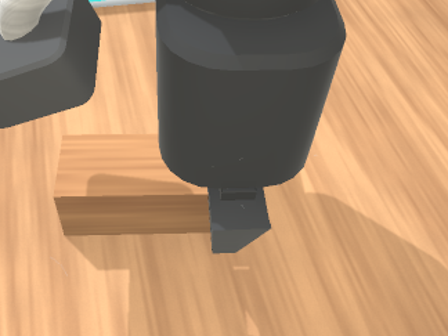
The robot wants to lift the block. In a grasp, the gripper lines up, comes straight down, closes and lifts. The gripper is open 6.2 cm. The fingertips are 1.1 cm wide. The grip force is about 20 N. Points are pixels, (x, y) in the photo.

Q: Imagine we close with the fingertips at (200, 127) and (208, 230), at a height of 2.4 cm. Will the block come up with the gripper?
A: Yes
